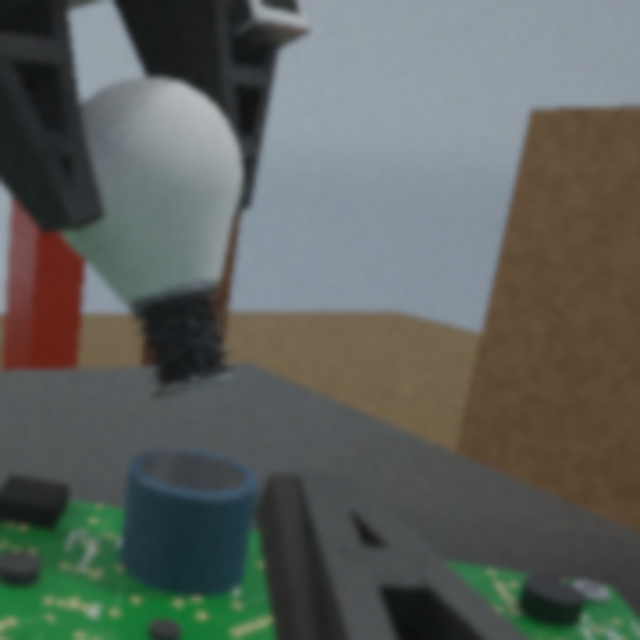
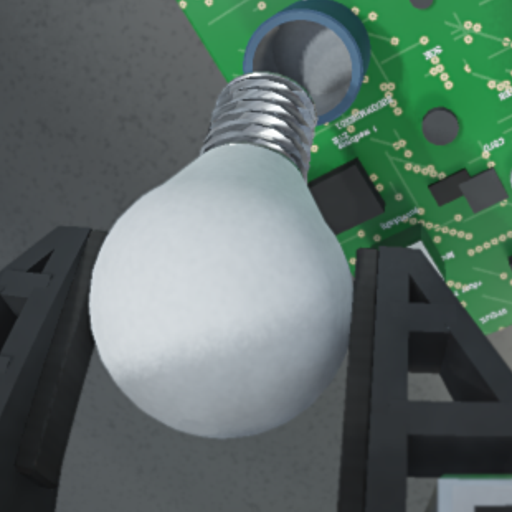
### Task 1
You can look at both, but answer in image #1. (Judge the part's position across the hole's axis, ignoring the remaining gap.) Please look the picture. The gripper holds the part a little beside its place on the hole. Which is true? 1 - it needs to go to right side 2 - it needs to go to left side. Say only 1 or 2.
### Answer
1
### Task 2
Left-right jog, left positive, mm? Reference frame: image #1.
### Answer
-1.0 mm
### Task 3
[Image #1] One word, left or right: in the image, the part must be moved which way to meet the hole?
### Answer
right
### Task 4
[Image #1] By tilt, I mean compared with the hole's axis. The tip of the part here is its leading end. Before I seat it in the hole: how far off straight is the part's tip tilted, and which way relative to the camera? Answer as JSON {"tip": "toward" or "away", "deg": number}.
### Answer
{"tip": "toward", "deg": 12.4}
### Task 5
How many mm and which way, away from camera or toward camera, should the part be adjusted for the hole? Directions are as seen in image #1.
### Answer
3.7 mm toward the camera.
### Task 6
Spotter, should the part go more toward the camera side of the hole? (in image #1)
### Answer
Yes
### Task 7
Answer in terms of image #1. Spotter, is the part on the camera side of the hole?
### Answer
No
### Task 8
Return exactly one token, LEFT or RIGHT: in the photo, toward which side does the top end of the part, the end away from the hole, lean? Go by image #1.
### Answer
LEFT
